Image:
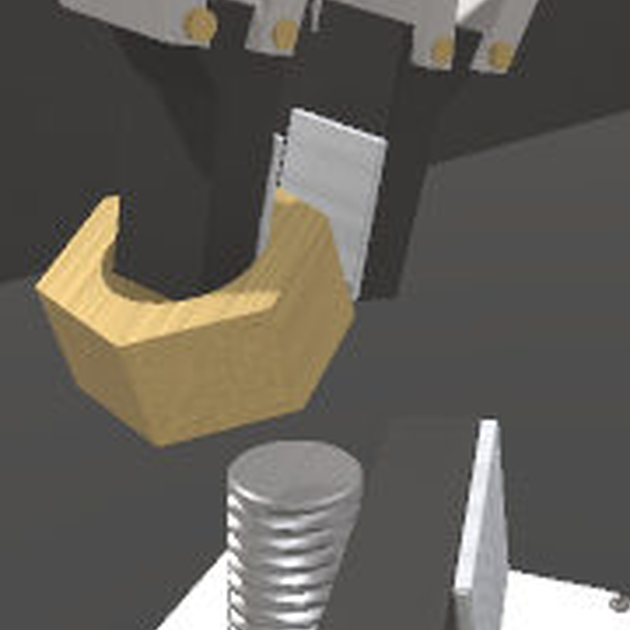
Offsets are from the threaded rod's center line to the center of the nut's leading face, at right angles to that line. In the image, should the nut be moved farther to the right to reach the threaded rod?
Yes

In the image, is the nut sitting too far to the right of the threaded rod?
No

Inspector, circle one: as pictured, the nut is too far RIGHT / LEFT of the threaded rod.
Left

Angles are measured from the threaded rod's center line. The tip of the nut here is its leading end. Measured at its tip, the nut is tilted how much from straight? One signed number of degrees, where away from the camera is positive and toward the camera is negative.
+14°

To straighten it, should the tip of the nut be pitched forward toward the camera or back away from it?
The tip should be pitched forward toward the camera.

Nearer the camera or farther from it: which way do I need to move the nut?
Farther from it.

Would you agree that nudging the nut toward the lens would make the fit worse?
Yes

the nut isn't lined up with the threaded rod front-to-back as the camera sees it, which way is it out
forward, toward the camera

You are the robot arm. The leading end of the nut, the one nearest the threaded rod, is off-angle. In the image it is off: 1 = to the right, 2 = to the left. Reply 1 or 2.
1

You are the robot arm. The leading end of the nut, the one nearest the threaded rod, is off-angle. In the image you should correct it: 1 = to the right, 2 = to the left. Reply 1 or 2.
2

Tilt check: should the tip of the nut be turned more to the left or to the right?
left
